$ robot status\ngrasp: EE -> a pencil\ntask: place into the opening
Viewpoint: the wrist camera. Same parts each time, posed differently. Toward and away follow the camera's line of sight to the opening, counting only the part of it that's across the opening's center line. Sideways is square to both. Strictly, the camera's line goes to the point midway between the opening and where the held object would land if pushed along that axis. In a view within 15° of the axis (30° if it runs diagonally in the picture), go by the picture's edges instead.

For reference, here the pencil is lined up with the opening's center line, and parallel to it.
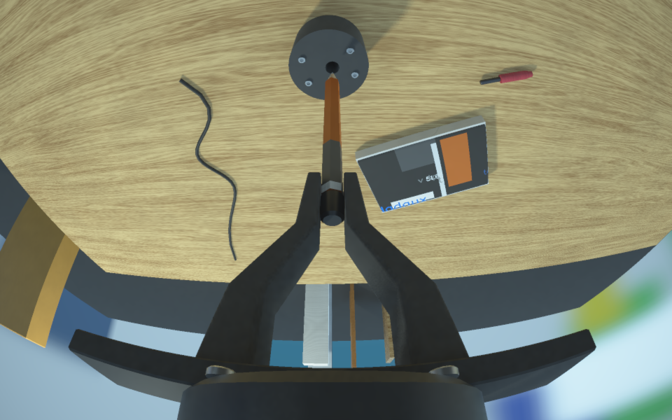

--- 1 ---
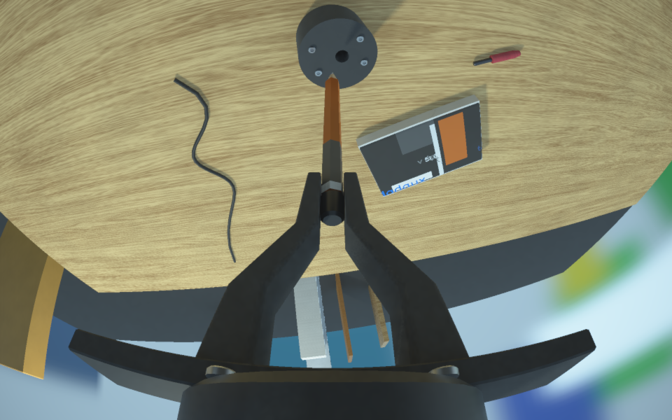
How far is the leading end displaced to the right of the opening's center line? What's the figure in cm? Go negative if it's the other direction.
-0.90
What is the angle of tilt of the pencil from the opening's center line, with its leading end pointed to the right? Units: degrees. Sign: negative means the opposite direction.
7
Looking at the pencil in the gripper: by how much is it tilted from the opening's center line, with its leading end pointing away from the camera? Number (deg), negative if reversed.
4
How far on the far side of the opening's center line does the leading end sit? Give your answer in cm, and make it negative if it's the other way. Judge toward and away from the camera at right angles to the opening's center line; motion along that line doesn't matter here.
0.29
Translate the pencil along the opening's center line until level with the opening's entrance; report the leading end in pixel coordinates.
(329, 65)

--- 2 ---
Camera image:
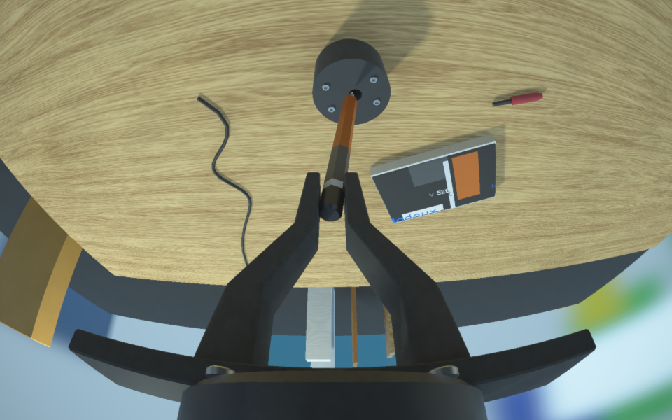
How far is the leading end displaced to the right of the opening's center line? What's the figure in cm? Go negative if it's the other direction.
-0.19
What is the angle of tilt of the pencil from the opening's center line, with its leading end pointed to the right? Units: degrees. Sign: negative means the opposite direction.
6
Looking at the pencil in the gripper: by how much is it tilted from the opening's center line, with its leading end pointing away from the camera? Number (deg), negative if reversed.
10
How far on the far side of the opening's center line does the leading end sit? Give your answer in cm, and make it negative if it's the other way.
-0.36
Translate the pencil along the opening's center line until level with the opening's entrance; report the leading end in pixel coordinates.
(351, 90)

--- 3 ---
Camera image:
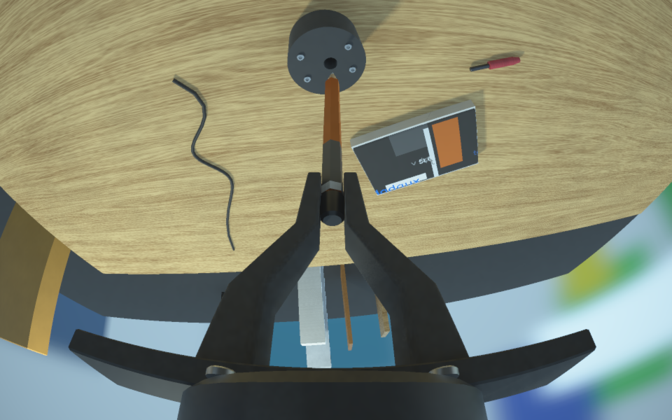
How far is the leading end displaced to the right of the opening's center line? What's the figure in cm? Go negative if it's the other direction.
0.01
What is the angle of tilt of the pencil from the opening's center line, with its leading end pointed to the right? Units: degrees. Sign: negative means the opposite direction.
4
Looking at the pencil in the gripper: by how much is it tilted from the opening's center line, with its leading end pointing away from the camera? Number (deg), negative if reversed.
5
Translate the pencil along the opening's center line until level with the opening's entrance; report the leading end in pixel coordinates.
(330, 63)

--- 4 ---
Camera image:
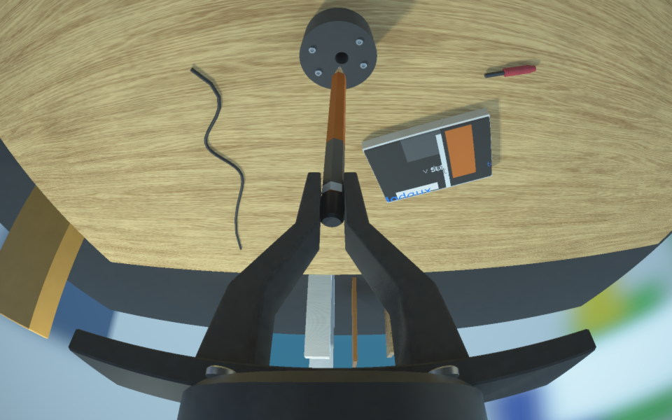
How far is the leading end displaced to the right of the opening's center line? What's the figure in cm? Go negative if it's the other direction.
-0.13
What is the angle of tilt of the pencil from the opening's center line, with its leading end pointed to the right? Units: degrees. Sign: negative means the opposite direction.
2
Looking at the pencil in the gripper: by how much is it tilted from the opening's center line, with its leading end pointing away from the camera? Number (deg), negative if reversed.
-2
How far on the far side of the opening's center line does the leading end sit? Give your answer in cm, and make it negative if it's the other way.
-0.17
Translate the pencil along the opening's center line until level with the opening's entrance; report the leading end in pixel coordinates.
(339, 55)

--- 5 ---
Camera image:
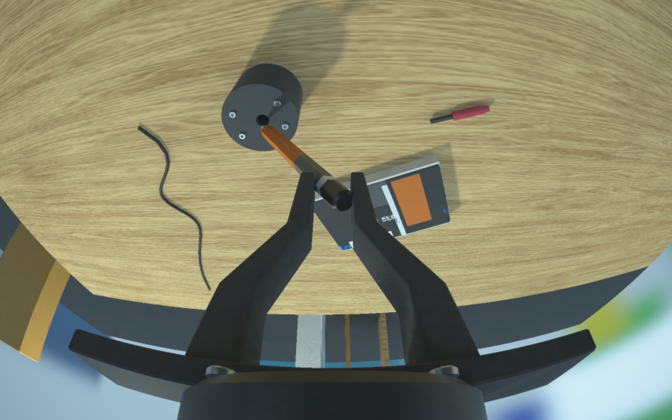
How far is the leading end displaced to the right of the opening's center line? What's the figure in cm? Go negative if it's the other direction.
0.10
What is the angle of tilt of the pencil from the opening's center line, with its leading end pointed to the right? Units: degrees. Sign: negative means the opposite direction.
-17
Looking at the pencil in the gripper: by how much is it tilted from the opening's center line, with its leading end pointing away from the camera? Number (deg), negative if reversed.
26
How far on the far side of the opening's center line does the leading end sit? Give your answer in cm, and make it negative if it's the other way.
0.28
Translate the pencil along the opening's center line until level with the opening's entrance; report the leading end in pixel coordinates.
(262, 124)

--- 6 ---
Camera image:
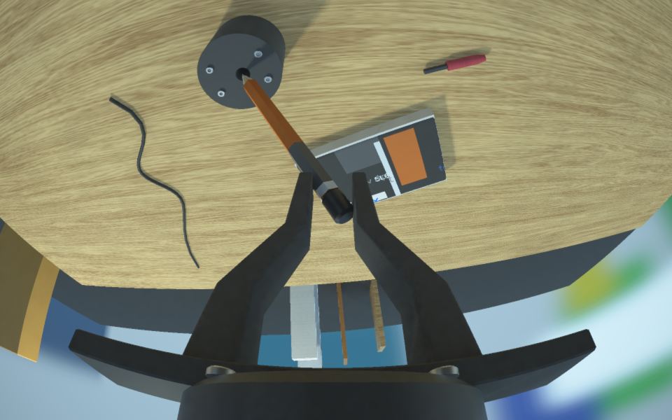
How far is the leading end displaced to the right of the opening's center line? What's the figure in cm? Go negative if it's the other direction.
0.00
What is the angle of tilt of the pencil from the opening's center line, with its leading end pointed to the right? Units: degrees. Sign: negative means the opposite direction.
-25
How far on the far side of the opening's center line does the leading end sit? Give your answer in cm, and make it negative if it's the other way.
-0.01
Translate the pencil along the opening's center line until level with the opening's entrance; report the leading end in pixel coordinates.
(243, 74)

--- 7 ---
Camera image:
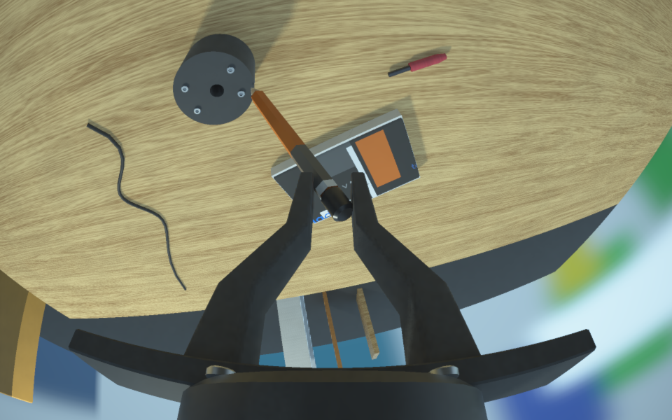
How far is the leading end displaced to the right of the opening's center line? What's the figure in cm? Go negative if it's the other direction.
1.97
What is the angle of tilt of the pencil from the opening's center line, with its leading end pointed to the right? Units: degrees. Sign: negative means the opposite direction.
-16
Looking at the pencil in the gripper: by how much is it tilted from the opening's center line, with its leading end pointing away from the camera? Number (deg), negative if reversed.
6
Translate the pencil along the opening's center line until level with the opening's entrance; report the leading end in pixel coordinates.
(251, 86)
